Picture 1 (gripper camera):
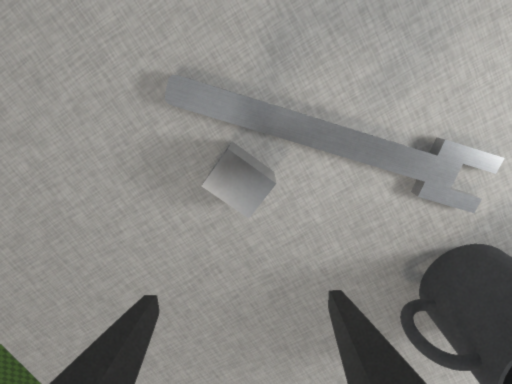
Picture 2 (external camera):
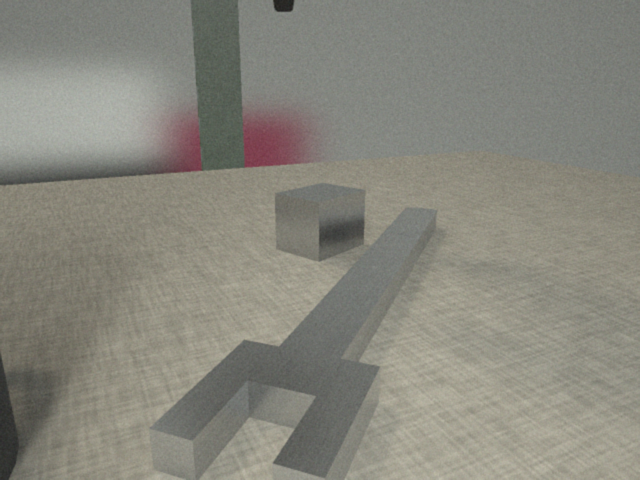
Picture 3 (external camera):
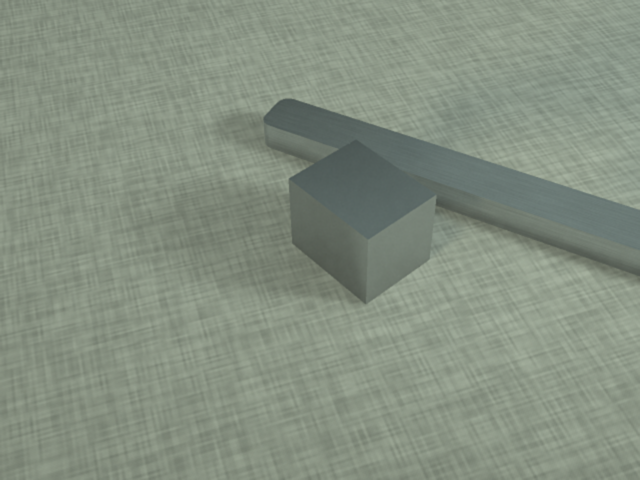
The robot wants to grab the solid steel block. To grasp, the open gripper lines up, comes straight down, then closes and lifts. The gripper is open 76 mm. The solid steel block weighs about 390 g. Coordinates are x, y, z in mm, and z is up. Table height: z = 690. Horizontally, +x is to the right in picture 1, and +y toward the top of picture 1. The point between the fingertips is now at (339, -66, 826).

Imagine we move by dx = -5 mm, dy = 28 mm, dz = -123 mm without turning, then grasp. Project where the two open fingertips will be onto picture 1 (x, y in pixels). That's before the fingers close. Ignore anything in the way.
(194, 173) and (291, 170)

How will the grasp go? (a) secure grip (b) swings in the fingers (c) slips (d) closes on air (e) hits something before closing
a

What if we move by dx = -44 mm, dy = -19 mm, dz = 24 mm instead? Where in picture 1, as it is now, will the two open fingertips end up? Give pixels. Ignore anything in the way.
(33, 380) and (224, 376)

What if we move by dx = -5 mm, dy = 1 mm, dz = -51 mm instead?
(174, 247) and (301, 244)

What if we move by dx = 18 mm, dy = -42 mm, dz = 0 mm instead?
(202, 376) and (358, 372)
